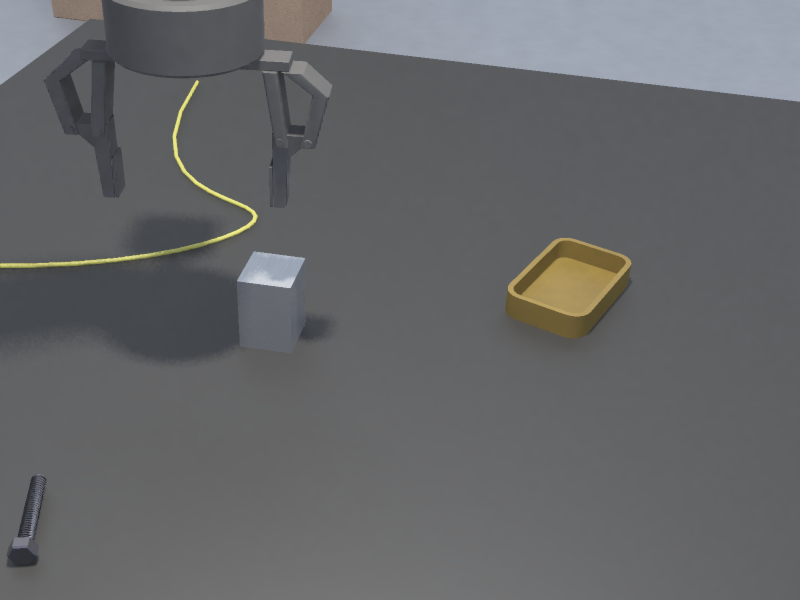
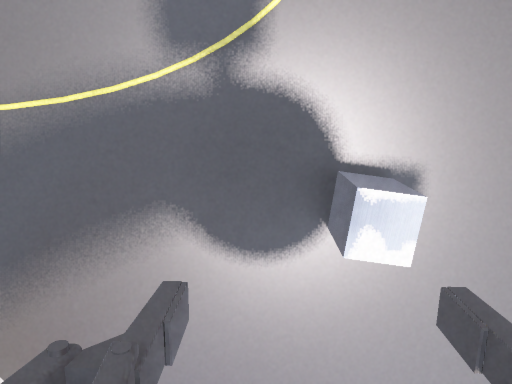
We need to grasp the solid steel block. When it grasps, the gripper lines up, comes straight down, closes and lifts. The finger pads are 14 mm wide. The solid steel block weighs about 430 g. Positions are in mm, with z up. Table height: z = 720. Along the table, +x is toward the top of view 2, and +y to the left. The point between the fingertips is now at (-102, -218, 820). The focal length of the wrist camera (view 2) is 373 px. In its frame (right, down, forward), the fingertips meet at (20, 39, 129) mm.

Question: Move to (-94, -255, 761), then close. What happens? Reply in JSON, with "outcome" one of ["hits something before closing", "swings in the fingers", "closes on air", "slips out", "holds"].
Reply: {"outcome": "holds"}
